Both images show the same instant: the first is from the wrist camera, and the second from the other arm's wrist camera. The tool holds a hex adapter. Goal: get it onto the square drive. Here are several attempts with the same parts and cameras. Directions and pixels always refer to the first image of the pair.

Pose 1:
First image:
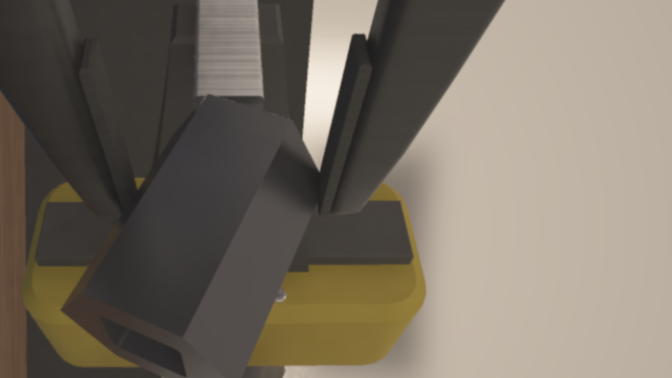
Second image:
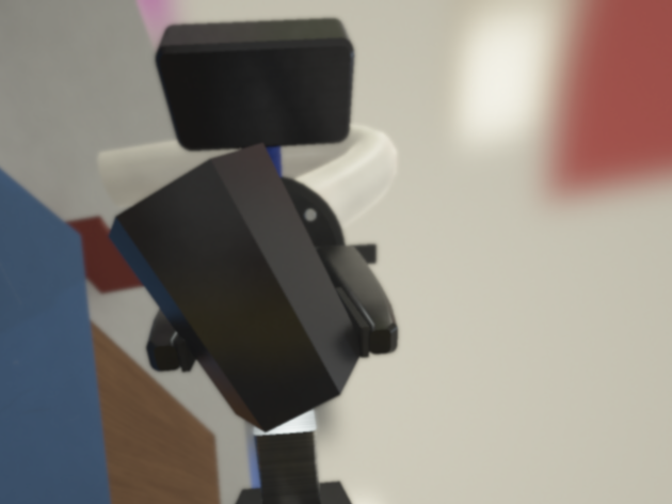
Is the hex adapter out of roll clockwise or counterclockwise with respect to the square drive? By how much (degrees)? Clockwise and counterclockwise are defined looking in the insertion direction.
1° counterclockwise
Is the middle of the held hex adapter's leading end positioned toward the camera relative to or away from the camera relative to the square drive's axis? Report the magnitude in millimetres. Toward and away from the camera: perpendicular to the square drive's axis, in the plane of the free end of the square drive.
1 mm away
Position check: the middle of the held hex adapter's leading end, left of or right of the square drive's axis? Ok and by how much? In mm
3 mm right
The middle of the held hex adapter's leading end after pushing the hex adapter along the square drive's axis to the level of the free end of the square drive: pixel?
(246, 122)
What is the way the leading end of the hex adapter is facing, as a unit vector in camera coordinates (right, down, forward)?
[0.41, -0.78, 0.47]

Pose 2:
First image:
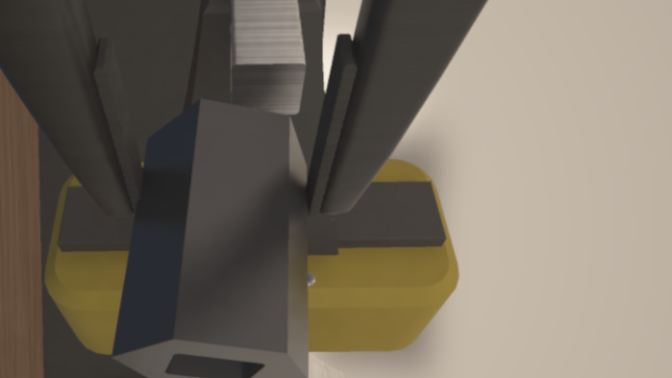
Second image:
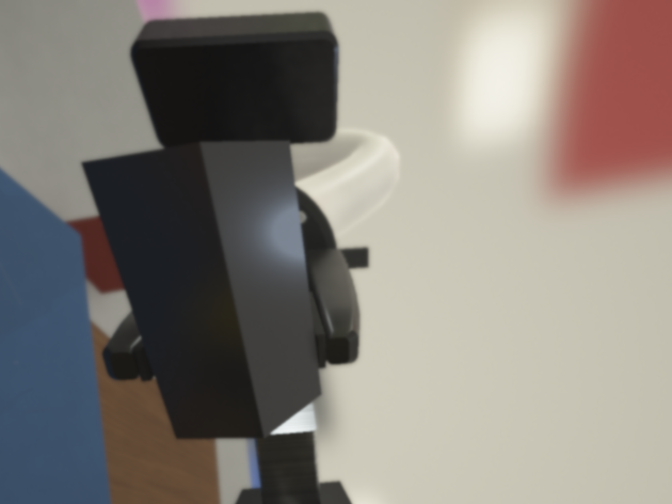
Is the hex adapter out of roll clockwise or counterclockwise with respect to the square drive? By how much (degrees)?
12° clockwise
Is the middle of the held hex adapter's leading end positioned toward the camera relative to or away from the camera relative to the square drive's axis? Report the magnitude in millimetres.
6 mm away
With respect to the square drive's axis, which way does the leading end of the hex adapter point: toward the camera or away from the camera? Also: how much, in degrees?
2° toward
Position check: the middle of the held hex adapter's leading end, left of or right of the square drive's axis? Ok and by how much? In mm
7 mm left
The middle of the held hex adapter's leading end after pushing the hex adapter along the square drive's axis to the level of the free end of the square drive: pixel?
(228, 116)
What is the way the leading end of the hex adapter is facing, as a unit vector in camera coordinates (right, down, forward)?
[0.07, -0.88, 0.48]

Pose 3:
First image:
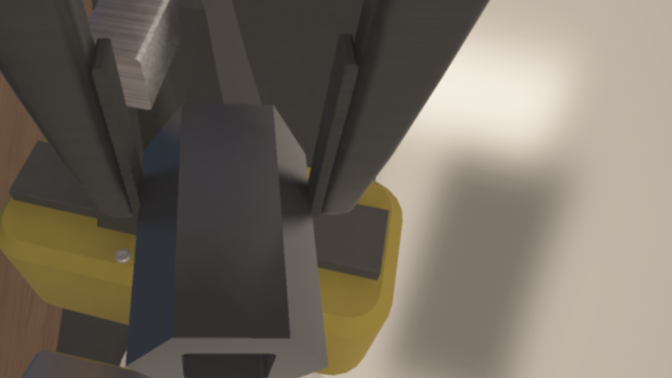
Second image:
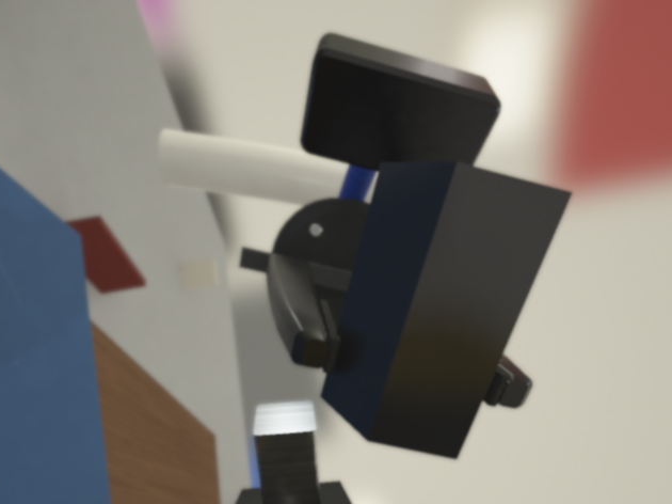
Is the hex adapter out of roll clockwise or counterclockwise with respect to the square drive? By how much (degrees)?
5° clockwise
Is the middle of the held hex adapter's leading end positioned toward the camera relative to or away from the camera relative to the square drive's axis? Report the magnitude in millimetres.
1 mm away
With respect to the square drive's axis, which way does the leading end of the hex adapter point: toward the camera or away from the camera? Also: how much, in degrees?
8° away
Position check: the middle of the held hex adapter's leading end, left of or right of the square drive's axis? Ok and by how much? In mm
23 mm right
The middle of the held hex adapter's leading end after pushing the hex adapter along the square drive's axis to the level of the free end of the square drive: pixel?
(230, 134)
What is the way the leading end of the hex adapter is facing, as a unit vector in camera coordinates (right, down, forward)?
[-0.01, -0.86, 0.51]

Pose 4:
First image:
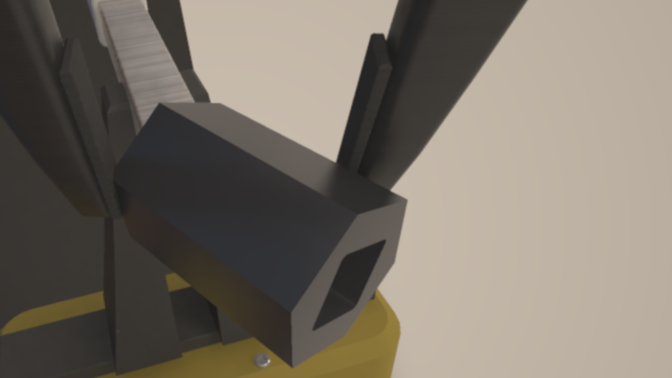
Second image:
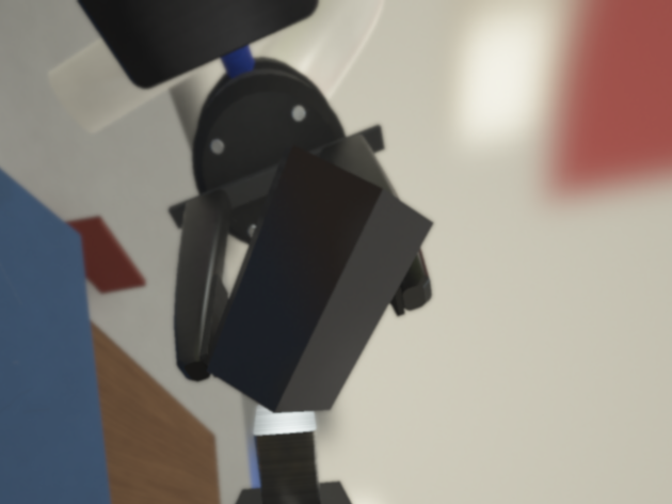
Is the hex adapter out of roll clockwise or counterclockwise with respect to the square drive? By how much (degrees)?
25° clockwise
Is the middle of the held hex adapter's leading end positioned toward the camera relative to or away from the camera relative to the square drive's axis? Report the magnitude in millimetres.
4 mm toward
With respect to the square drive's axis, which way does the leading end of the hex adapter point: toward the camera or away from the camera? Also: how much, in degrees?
8° toward
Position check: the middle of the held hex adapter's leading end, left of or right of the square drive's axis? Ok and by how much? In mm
2 mm left
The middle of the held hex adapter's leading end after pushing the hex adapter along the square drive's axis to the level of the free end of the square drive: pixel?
(164, 144)
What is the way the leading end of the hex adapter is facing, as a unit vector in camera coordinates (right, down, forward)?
[-0.70, -0.48, 0.54]

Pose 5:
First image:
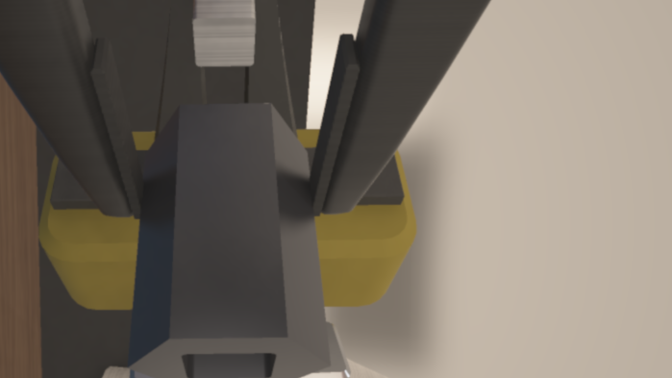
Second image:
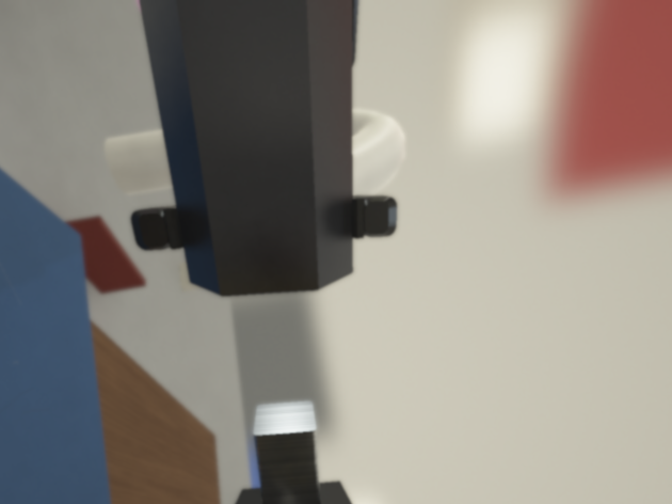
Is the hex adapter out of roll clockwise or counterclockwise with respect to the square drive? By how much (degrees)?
0°
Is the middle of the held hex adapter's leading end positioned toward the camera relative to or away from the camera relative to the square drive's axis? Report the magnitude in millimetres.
0 mm
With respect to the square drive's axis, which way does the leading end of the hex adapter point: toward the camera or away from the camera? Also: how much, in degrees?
0°
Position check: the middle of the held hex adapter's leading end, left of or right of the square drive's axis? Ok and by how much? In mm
0 mm
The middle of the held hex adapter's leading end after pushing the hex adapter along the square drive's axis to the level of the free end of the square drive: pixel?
(224, 43)
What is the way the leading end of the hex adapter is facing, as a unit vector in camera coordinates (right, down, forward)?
[-0.01, -0.86, 0.51]
